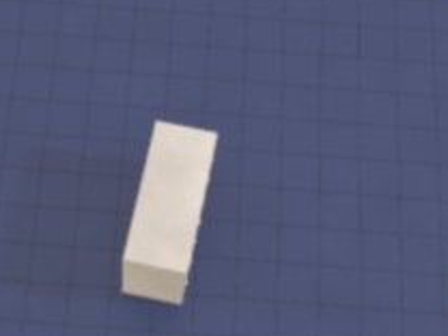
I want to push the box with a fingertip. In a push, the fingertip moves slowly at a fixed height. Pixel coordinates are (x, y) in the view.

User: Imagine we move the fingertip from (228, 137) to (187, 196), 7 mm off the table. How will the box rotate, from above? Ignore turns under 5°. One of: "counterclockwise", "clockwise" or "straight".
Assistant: straight
